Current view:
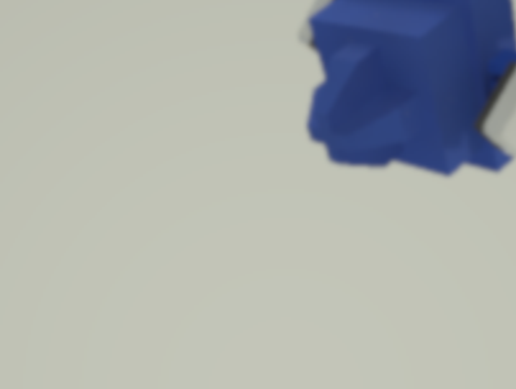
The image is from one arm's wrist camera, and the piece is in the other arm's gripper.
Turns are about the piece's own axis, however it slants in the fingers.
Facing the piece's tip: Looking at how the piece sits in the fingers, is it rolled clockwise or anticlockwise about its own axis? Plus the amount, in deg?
anticlockwise, 15°
